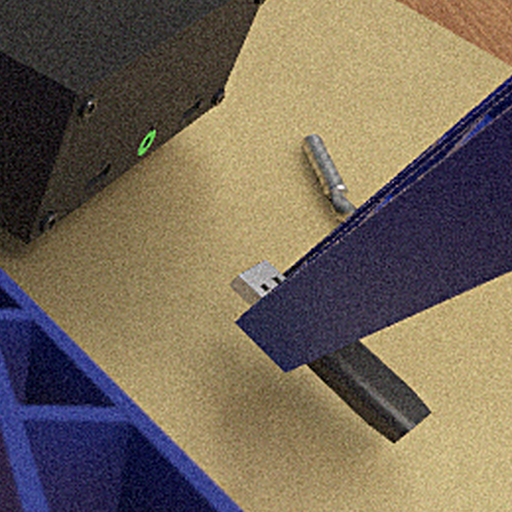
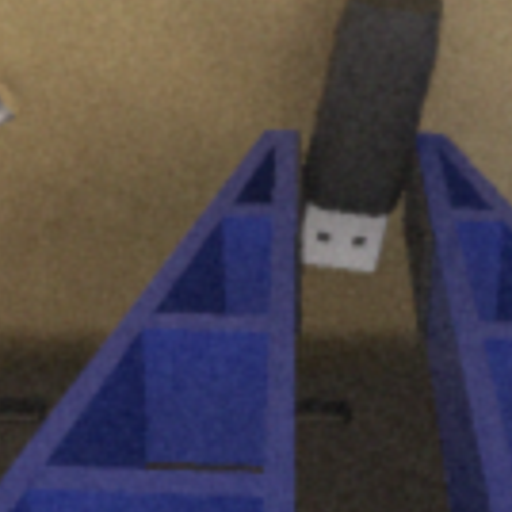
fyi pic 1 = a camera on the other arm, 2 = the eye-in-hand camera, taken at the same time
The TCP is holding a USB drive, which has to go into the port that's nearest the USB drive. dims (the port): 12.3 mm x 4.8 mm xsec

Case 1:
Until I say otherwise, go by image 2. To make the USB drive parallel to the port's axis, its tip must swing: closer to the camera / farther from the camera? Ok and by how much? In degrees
11° farther
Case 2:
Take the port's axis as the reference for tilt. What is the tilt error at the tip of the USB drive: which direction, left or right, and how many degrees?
Left, 8°
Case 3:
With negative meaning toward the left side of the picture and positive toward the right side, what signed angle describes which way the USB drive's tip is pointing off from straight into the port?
-8°
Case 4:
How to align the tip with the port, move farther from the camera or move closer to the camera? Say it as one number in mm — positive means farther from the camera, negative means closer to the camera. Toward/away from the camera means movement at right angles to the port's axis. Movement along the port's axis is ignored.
-0.4
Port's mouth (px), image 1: (97, 178)
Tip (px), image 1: (247, 272)
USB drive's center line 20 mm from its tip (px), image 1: (314, 335)
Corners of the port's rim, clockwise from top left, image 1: (87, 179), (111, 162), (106, 176), (82, 193)
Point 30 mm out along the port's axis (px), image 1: (200, 238)
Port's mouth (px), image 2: (315, 411)
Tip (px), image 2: (333, 257)
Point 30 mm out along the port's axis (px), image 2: (320, 310)
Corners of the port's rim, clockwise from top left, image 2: (280, 399), (349, 399), (351, 424), (280, 424)
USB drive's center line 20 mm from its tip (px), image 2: (358, 153)
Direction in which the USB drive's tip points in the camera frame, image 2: [-0.13, 0.86, 0.50]
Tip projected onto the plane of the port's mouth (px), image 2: (325, 410)
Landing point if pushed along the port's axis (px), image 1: (93, 181)
